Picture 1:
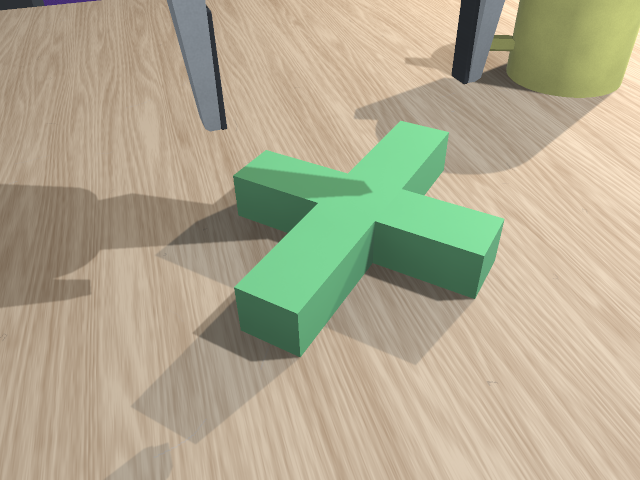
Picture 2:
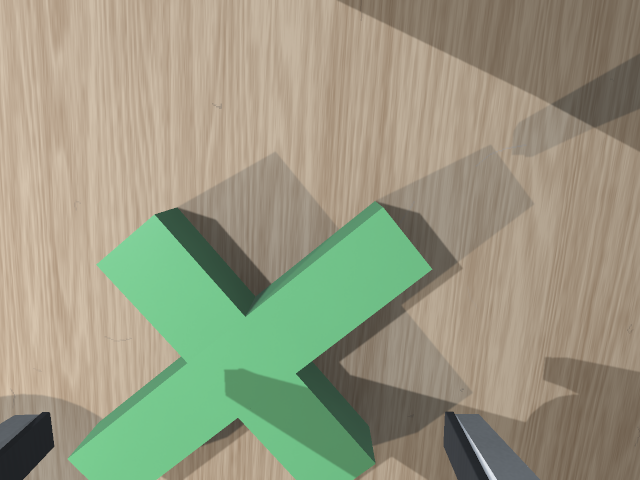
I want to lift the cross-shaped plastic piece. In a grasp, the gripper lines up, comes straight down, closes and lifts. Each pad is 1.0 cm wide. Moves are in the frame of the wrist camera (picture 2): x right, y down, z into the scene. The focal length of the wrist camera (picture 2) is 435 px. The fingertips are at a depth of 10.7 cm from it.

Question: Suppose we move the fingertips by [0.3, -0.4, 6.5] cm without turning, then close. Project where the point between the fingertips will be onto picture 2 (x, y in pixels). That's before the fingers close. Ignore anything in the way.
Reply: [281, 347]

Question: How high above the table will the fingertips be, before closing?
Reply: 1.3 cm

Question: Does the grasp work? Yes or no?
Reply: Yes
